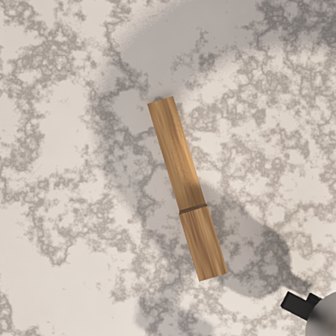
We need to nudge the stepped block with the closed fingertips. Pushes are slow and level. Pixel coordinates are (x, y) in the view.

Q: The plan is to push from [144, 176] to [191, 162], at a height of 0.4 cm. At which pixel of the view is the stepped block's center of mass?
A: [194, 212]

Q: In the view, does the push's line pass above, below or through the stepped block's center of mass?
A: Above it

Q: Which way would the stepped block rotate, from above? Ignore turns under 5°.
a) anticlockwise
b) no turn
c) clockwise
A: c
